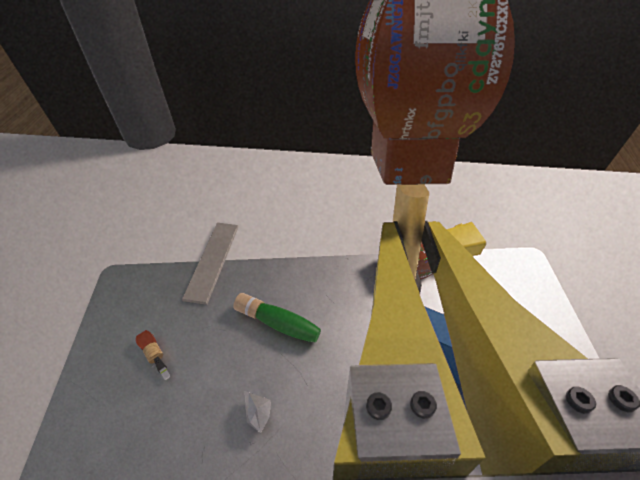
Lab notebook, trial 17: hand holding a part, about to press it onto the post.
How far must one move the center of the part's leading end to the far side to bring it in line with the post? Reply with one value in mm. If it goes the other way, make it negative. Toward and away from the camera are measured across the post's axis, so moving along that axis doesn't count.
8.5

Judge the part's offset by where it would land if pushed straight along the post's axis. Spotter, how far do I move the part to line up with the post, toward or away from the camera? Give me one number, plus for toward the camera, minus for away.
-8.5 mm
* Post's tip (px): [412, 186]
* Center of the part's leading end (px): [407, 167]
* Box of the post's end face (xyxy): [397, 177, 429, 197]
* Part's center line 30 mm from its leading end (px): [421, 56]
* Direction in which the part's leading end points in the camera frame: [0.01, 0.85, 0.53]
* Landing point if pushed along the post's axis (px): [403, 196]
